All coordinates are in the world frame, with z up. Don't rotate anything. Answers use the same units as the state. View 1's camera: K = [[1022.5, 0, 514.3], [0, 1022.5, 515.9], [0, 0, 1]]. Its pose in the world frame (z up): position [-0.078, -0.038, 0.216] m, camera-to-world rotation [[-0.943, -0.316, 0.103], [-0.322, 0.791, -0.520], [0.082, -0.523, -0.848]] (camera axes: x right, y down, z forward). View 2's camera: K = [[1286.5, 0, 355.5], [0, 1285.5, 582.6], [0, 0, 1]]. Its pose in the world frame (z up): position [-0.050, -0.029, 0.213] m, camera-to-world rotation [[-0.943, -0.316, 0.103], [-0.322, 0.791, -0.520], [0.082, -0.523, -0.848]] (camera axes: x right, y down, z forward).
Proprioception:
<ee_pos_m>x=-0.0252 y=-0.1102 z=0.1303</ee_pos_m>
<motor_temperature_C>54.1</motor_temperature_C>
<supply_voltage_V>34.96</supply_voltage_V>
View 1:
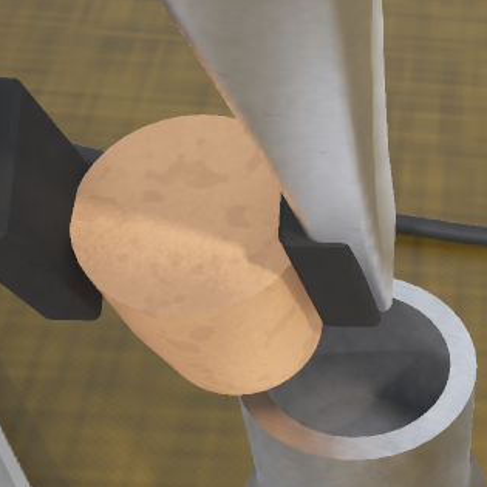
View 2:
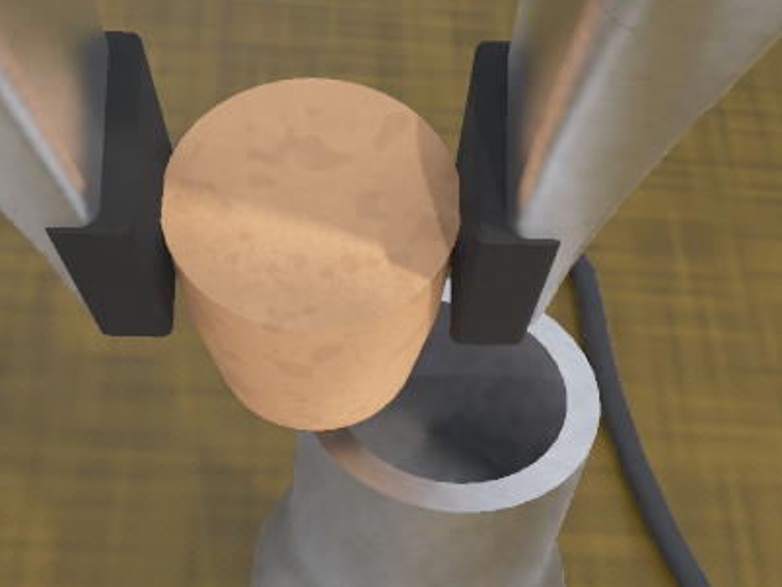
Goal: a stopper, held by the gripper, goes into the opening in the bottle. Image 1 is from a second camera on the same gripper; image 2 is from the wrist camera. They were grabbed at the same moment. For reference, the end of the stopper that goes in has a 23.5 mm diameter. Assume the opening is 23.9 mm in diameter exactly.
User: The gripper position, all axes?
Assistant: x=-0.0252 y=-0.1102 z=0.1303
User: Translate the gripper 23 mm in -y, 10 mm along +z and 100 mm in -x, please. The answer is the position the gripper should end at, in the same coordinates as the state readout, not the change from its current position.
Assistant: x=-0.1252 y=-0.1332 z=0.1403
